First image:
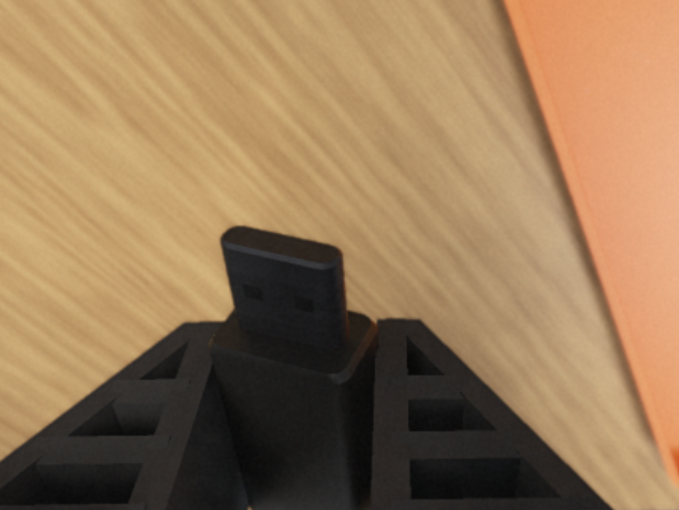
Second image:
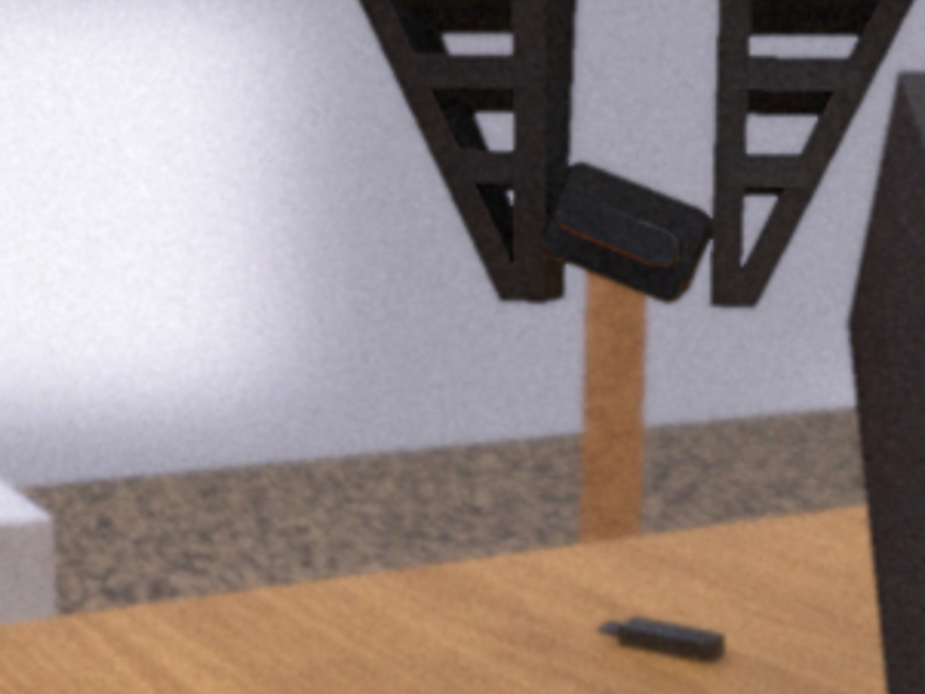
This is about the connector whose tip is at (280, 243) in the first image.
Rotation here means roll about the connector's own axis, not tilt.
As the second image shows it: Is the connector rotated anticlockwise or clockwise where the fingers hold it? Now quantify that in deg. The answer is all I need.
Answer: 21° clockwise
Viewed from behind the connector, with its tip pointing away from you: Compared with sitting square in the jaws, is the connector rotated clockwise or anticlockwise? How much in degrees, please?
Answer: 21° anticlockwise
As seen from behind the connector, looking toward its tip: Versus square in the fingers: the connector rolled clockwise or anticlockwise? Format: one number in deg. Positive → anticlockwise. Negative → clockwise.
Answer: 21
